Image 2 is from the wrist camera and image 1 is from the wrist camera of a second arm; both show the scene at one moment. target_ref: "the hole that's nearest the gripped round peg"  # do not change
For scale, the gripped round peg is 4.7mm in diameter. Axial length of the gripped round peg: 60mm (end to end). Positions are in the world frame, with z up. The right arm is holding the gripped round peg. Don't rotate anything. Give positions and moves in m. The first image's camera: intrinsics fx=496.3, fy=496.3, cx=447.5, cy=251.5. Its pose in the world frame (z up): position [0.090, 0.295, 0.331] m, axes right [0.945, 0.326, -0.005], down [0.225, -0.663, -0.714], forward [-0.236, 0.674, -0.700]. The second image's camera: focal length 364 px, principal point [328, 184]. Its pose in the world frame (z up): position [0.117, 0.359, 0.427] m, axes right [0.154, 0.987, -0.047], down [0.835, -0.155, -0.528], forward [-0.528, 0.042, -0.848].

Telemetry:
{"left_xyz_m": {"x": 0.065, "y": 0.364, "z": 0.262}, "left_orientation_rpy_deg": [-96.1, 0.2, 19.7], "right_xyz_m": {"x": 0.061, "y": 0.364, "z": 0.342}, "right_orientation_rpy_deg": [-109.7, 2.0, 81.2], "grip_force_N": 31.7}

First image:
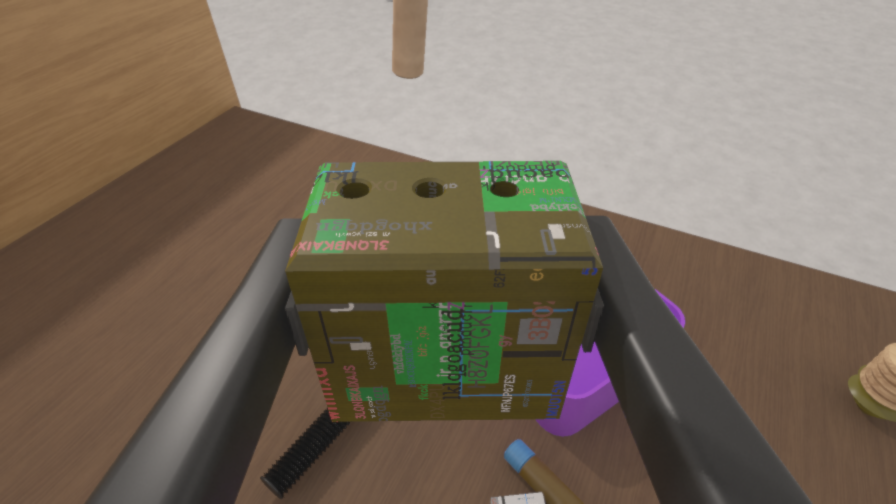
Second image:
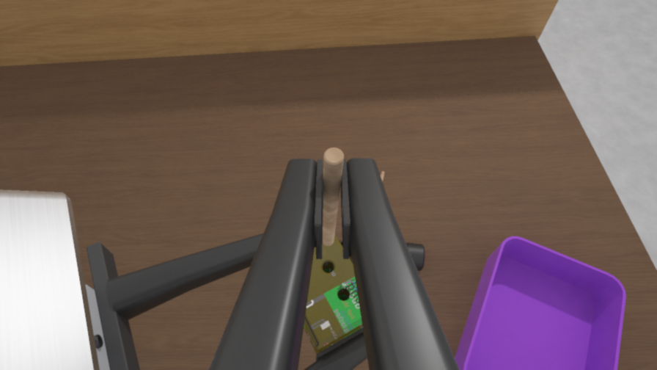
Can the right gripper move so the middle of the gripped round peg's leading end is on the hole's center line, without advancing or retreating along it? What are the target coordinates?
{"x": 0.064, "y": 0.363, "z": 0.342}
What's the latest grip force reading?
31.7 N
